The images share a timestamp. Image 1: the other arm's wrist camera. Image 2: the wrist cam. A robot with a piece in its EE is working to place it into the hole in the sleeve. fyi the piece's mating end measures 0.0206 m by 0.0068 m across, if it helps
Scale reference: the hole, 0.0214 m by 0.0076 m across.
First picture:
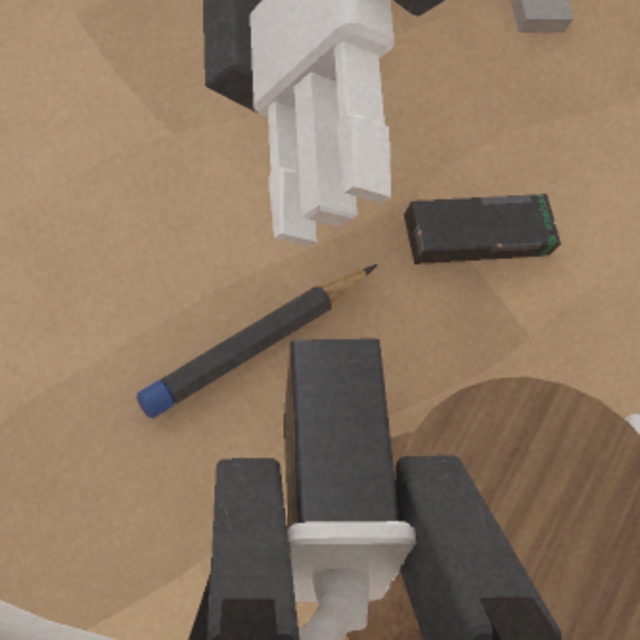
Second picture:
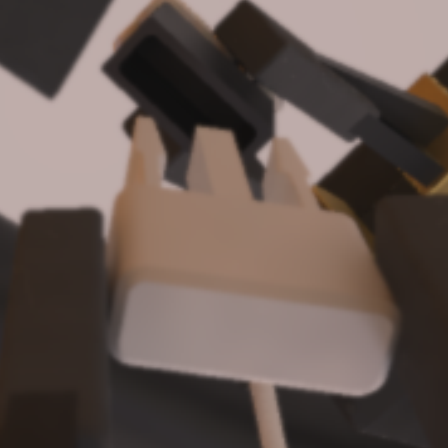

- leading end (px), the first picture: (329, 218)
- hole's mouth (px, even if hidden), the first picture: (327, 385)
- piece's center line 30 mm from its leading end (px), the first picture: (317, 38)
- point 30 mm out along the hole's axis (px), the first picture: (314, 208)
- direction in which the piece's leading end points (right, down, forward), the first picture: [0.02, 0.97, -0.26]
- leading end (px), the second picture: (208, 153)
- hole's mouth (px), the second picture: (187, 100)
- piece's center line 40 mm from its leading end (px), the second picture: (253, 331)
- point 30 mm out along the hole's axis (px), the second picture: (168, 147)
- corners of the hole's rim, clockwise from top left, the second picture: (150, 30), (260, 133), (223, 170), (114, 68)
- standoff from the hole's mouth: 24.5 mm
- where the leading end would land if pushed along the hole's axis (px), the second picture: (217, 114)
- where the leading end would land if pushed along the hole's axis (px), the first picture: (342, 369)
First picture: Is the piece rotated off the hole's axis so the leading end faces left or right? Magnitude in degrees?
left, 1°
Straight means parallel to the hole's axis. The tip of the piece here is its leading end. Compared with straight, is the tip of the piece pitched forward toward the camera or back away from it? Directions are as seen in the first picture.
The tip is pitched back away from the camera.
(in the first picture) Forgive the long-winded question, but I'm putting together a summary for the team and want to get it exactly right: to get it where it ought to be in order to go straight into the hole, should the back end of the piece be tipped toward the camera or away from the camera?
Away
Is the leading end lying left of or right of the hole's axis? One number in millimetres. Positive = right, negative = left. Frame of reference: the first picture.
2.1
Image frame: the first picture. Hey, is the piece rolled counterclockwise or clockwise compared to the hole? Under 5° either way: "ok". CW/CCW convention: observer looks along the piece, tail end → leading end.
counterclockwise
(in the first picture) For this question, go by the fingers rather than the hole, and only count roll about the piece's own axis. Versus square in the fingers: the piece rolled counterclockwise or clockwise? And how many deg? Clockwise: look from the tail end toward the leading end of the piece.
clockwise, 11°
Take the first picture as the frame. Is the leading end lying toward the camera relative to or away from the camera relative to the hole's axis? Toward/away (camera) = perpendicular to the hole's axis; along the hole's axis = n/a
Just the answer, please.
toward
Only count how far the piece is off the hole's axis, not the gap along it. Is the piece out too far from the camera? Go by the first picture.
No
